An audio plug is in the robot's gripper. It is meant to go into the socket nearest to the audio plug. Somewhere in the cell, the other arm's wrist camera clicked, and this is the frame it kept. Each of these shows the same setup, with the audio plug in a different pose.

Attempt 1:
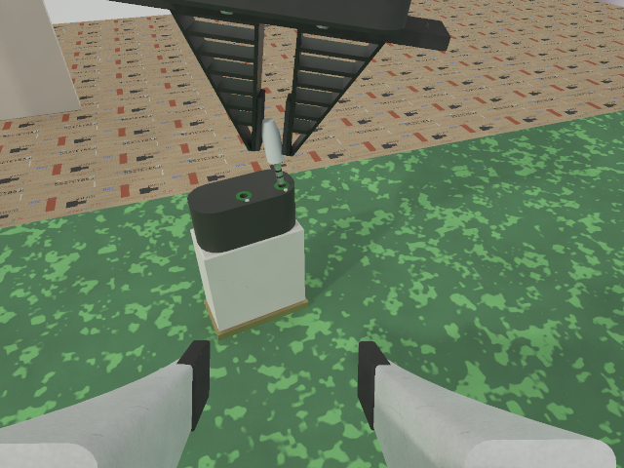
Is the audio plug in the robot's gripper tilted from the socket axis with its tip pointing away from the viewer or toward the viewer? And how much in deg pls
1 degree toward
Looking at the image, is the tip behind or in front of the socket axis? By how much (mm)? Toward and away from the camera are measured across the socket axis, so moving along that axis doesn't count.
2.9 mm in front
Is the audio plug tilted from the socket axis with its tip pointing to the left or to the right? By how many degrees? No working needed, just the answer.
8 degrees right
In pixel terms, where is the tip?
[281, 183]
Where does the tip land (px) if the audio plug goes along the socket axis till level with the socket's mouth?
[281, 188]
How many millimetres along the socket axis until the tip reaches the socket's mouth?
3.1 mm

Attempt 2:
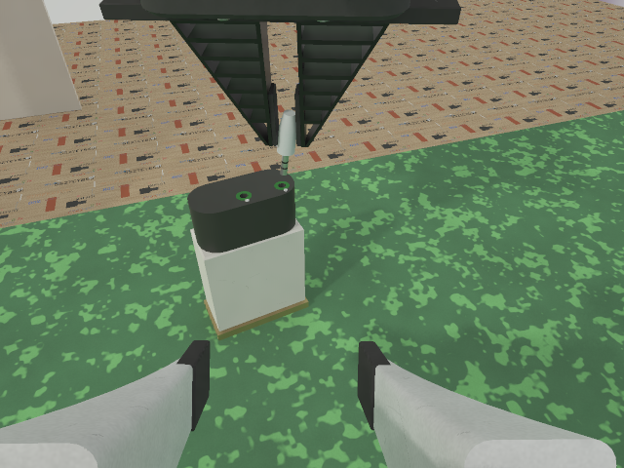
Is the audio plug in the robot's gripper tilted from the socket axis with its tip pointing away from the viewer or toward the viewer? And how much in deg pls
5 degrees away
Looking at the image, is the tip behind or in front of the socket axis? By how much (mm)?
0.4 mm in front
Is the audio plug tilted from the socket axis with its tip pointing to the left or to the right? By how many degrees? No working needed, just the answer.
7 degrees left
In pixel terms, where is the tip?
[283, 174]
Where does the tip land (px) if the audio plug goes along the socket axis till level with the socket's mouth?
[284, 185]
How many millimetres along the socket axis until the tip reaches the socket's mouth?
6.9 mm

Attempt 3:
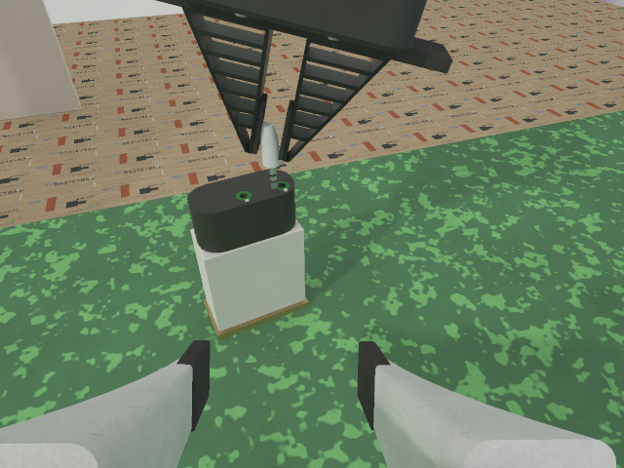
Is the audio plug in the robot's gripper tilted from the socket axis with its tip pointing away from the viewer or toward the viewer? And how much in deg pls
2 degrees toward
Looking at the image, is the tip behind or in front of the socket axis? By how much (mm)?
2.4 mm in front
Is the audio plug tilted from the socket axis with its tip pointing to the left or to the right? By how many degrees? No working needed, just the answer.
2 degrees right
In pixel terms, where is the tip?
[274, 188]
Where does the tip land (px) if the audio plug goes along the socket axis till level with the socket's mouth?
[274, 188]
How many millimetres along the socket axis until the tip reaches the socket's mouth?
0.2 mm
